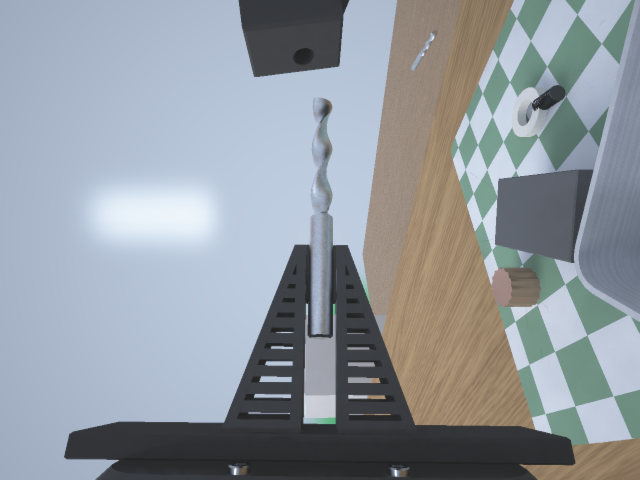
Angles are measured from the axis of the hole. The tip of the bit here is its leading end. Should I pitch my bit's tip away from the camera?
No.
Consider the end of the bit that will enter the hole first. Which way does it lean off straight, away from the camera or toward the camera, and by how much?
Away from the camera, 7.0°
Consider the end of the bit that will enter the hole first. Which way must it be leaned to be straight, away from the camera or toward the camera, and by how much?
Toward the camera, 7.0°
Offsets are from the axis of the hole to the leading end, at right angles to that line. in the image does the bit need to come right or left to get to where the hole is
left
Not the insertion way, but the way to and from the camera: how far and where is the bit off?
1.8 mm too far from the camera
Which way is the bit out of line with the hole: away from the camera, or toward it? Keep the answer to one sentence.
It is out of line away from the camera.
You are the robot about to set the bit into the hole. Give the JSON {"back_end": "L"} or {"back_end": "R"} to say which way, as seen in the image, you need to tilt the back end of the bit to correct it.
{"back_end": "R"}
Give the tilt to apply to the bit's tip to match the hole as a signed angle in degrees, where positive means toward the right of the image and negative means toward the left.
-8.8°
